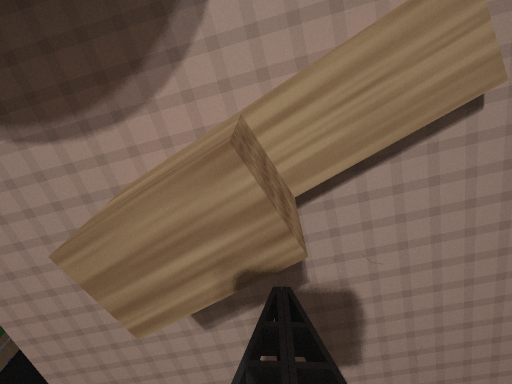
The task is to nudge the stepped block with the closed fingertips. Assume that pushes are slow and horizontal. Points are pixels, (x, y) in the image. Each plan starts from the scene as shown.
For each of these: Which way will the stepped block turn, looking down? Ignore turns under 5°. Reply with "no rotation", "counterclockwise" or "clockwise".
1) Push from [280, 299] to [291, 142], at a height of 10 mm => counterclockwise
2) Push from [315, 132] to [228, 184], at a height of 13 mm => no rotation
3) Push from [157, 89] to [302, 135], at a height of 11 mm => clockwise
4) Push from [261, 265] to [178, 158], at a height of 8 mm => clockwise
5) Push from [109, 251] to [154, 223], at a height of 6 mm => no rotation
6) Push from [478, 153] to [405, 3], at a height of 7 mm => counterclockwise
